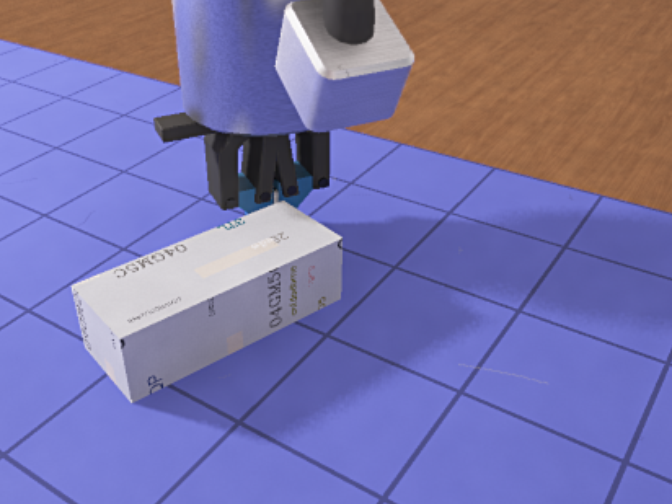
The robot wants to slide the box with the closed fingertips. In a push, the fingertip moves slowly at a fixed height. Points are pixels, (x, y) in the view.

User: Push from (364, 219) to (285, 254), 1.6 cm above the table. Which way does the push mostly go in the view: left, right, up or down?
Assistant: left

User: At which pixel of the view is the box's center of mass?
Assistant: (214, 292)

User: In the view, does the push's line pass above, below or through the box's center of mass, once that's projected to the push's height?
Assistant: Through it

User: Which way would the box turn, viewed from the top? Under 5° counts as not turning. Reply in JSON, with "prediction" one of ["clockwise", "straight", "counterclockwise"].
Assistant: {"prediction": "straight"}
